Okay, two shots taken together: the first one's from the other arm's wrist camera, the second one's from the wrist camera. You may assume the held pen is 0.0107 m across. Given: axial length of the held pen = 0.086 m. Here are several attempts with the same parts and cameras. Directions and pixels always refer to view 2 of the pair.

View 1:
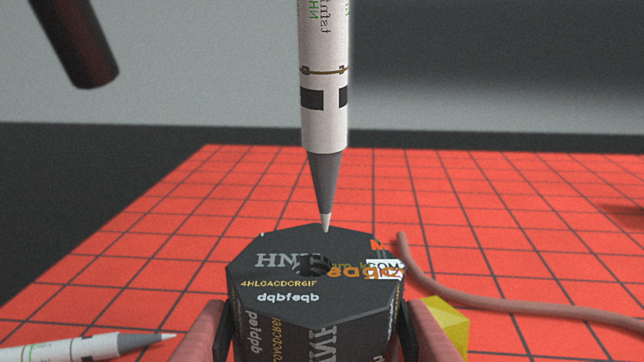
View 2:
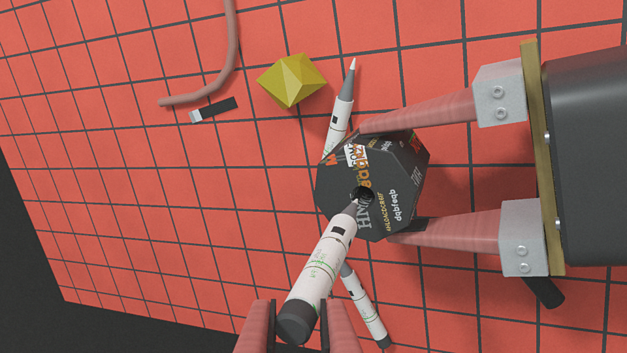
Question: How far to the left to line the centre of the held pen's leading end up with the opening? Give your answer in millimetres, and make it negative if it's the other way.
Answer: 0
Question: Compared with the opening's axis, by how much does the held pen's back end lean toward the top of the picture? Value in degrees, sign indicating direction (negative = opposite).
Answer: 0
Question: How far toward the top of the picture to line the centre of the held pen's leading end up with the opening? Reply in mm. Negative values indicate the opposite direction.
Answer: -4
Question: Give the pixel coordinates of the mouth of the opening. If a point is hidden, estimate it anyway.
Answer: (362, 197)
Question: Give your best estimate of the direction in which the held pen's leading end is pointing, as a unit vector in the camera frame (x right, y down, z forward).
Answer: [0.30, -0.38, 0.87]
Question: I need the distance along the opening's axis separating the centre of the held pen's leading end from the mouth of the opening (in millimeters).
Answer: 12

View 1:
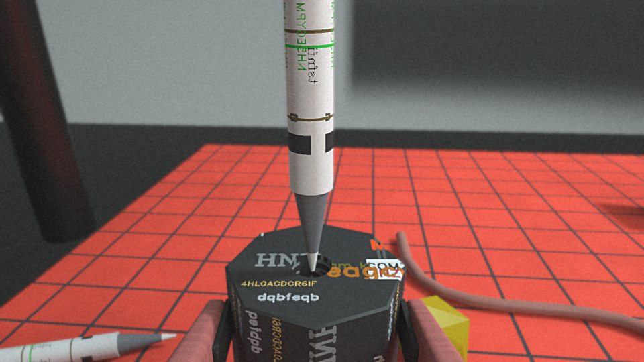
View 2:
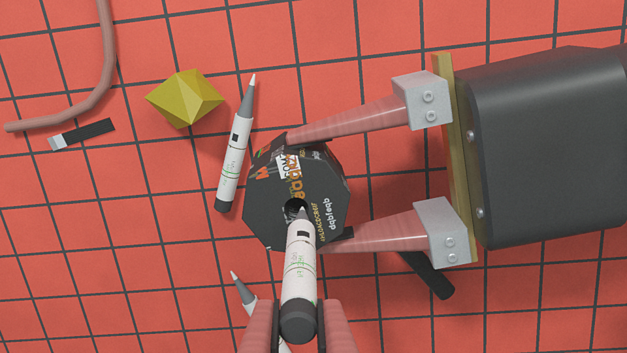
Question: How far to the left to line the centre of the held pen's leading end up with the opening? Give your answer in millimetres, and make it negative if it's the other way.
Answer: +3
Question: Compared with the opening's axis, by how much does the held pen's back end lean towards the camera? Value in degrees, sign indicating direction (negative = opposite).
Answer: -1
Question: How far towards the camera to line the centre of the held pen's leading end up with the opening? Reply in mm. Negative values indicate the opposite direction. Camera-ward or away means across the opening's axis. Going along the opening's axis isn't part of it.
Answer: -1
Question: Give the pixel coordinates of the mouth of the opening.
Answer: (296, 209)
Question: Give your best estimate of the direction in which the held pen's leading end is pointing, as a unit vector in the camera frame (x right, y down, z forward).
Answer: [0.00, -0.33, 0.94]
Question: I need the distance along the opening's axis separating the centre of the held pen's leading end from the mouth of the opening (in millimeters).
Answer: 0

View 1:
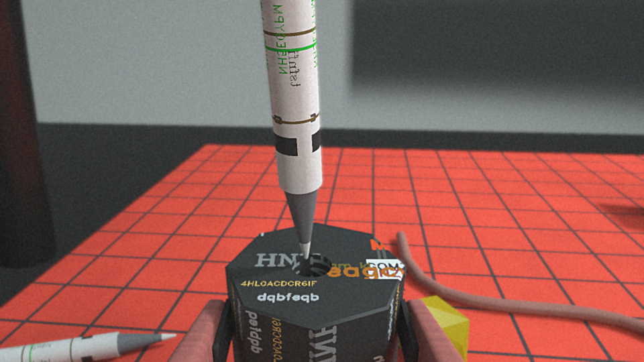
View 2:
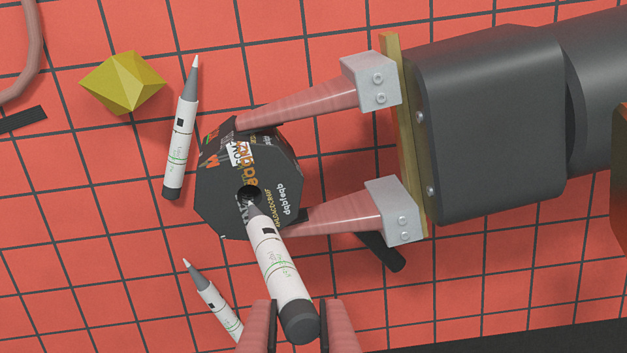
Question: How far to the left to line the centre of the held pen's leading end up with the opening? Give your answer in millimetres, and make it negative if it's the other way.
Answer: 0
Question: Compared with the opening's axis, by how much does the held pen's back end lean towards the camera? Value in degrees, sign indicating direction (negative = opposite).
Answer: -1
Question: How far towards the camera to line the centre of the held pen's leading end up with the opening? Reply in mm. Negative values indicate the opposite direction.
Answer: +2
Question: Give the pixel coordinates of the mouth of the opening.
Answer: (249, 196)
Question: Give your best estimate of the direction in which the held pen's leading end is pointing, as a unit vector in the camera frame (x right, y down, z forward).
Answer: [-0.28, -0.37, 0.89]
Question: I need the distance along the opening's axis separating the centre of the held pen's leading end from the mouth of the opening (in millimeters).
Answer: 2

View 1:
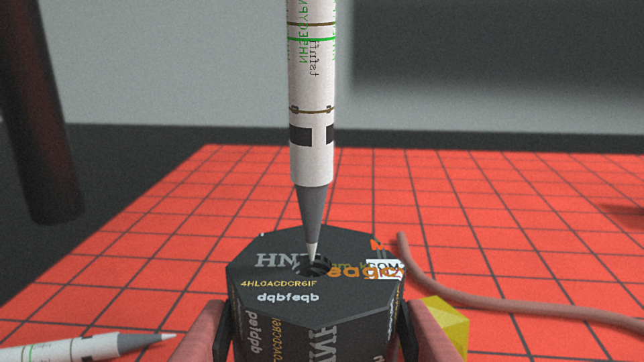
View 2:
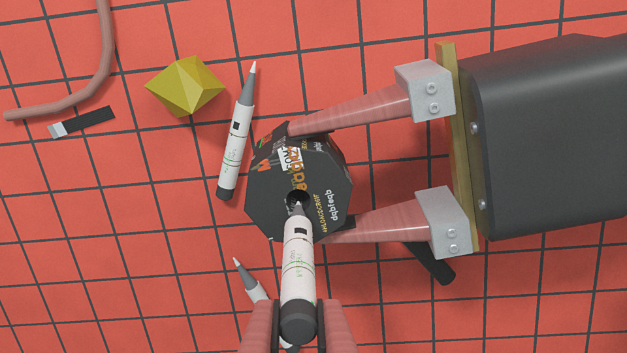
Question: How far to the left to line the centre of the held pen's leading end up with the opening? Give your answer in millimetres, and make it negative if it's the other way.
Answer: 0
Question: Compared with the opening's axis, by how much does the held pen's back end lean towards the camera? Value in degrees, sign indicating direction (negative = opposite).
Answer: 0
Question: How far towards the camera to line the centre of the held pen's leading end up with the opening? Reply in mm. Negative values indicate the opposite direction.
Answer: 0
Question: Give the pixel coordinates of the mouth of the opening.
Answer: (298, 200)
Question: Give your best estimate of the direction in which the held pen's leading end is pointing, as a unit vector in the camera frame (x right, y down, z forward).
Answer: [-0.02, -0.37, 0.93]
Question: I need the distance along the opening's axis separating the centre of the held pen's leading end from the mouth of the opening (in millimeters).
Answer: 2

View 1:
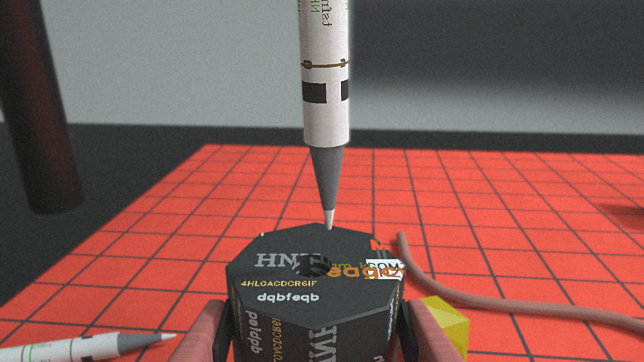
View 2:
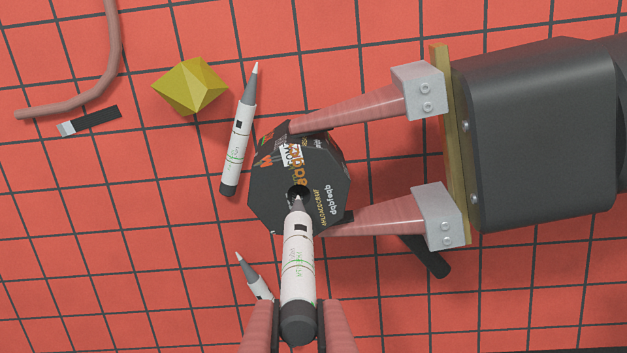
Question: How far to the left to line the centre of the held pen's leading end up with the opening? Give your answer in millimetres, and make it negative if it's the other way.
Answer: 0
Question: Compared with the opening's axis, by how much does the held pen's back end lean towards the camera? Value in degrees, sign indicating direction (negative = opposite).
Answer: -2
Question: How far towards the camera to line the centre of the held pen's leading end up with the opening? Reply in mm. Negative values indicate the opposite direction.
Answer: -5
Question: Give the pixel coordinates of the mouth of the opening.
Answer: (298, 195)
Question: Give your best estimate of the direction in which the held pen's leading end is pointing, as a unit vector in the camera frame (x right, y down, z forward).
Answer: [-0.02, -0.40, 0.92]
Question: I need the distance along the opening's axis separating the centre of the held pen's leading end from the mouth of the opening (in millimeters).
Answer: 12

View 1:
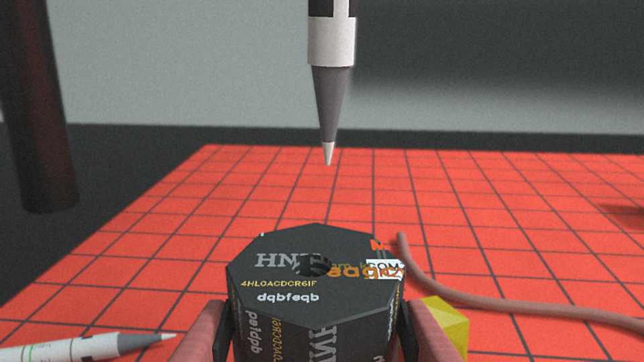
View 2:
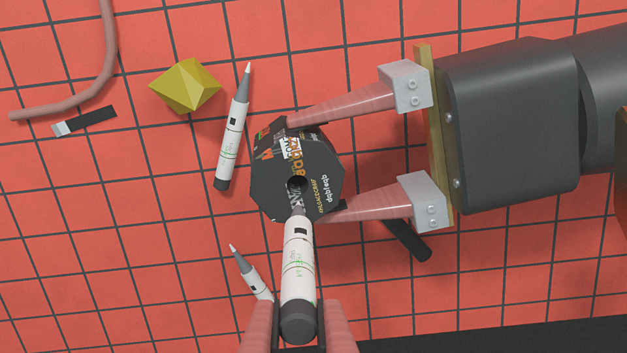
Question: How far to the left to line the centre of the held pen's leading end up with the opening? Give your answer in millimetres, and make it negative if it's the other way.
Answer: -1
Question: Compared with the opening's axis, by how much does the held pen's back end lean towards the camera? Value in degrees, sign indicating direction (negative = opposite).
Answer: +1
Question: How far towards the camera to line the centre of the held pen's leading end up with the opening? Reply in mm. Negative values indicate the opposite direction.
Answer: -4
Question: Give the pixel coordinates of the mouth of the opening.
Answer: (297, 185)
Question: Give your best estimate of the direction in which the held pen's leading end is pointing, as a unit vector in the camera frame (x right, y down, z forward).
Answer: [-0.02, -0.37, 0.93]
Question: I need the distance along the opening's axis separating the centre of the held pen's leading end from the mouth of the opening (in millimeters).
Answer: 29
